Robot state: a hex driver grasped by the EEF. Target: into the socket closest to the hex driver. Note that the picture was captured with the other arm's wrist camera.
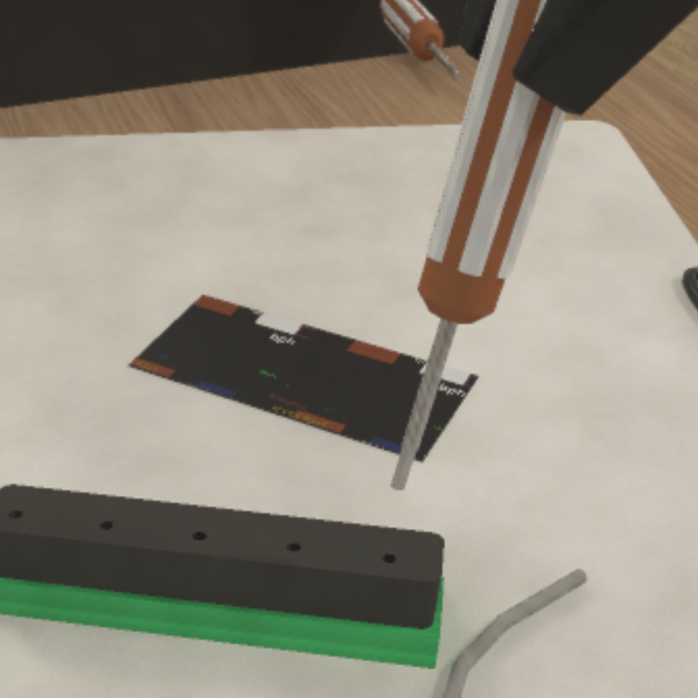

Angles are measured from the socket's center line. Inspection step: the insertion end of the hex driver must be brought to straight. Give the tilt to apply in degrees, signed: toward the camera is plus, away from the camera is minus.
-6°
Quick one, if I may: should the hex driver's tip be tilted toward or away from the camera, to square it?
Away
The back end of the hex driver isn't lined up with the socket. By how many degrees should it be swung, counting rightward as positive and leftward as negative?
-10°
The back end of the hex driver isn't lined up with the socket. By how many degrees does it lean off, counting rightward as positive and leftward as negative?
+10°
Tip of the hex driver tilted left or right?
Left
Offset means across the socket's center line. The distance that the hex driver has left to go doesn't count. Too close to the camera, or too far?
Too close.
